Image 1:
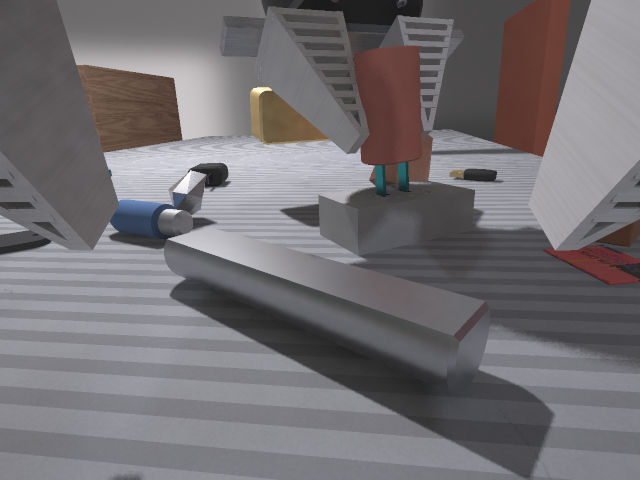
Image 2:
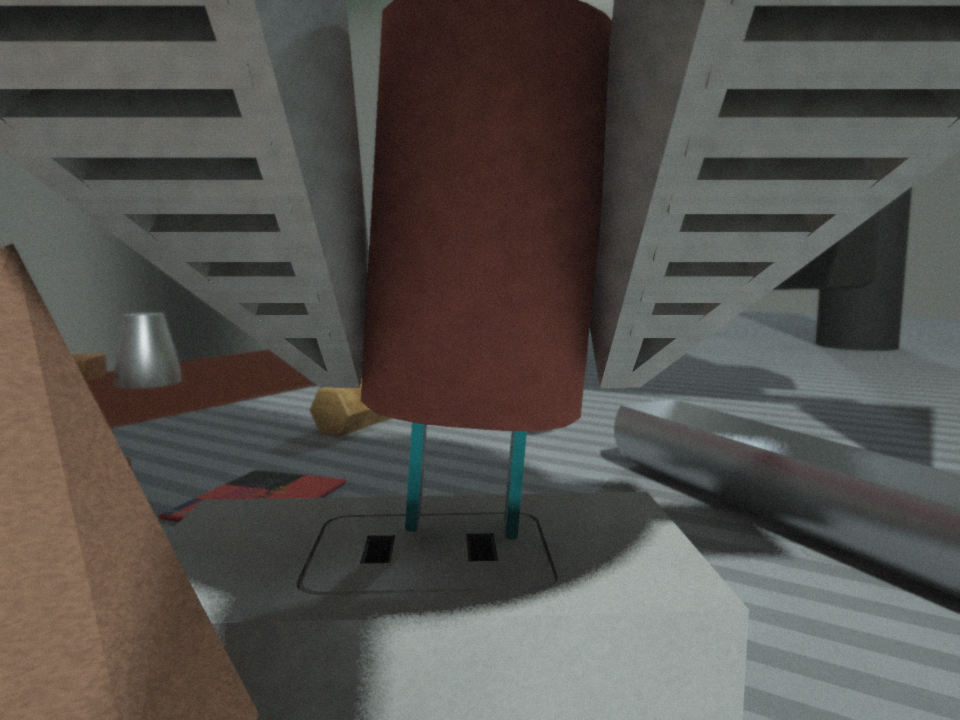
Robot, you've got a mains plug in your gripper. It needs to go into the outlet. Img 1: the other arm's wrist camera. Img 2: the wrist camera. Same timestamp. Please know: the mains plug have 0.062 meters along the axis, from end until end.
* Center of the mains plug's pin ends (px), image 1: (392, 193)
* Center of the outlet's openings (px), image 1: (393, 192)
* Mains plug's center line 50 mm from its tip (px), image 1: (387, 80)
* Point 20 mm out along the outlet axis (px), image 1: (394, 150)
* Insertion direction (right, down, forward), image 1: [0.03, 0.95, 0.30]
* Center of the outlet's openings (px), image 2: (430, 547)
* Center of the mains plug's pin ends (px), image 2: (461, 527)
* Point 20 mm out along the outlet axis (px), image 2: (428, 388)
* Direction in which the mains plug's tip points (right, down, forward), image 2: [-0.08, 0.99, 0.14]
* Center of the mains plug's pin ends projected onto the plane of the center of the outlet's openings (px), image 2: (461, 532)
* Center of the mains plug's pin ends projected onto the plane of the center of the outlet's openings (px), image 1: (392, 194)
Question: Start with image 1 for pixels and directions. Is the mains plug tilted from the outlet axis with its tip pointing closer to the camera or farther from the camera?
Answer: Farther
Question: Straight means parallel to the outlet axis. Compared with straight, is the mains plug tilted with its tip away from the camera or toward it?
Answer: It's tilted with its tip away from the camera.
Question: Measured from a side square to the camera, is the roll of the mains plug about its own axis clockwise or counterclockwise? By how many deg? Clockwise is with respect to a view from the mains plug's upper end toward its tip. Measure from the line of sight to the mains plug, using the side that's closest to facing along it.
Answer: Counterclockwise, 33.6 deg
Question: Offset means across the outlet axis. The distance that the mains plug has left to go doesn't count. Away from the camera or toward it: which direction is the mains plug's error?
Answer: Toward the camera.
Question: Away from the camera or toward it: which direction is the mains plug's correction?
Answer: Away from the camera.
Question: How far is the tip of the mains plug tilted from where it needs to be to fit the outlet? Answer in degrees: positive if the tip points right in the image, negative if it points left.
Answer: +3.6°
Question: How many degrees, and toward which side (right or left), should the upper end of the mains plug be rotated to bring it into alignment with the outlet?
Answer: 3.6° to the right
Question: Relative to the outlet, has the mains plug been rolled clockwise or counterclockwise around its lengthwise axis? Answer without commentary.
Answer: Clockwise
